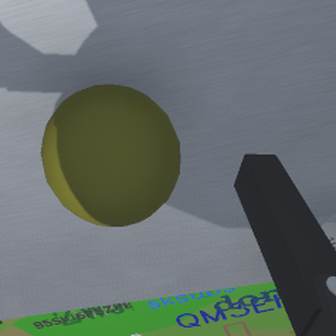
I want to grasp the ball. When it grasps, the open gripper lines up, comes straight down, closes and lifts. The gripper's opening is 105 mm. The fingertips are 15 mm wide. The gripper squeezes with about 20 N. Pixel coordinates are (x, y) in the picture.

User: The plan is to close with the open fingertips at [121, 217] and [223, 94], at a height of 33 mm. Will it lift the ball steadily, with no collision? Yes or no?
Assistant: No
